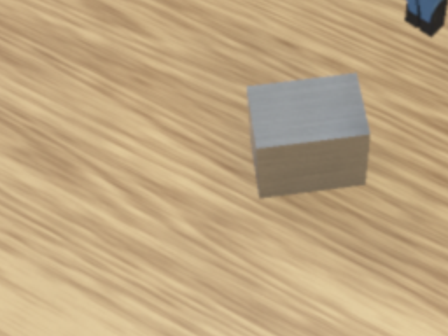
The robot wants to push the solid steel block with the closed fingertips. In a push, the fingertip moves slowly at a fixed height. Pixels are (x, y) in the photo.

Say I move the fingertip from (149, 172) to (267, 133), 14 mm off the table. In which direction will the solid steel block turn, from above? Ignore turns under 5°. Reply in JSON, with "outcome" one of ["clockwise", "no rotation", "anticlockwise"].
{"outcome": "clockwise"}
